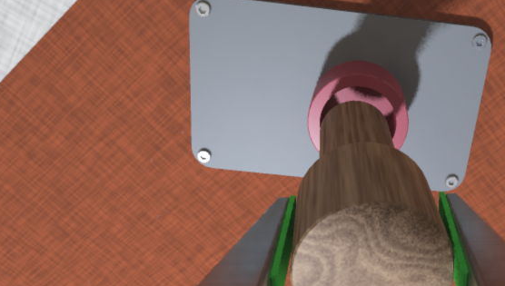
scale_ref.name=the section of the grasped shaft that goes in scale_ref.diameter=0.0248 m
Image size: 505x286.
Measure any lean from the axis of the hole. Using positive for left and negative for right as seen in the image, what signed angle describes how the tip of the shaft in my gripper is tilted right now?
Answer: 3°
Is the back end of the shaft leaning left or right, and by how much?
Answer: Right, 3°
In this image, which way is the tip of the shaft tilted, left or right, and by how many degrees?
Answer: Left, 3 degrees
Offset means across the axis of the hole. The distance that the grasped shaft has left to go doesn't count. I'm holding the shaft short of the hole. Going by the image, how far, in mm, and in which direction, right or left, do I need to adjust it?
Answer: 1.3 mm, right
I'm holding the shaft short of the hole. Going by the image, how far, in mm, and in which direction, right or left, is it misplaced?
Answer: 1.3 mm, left
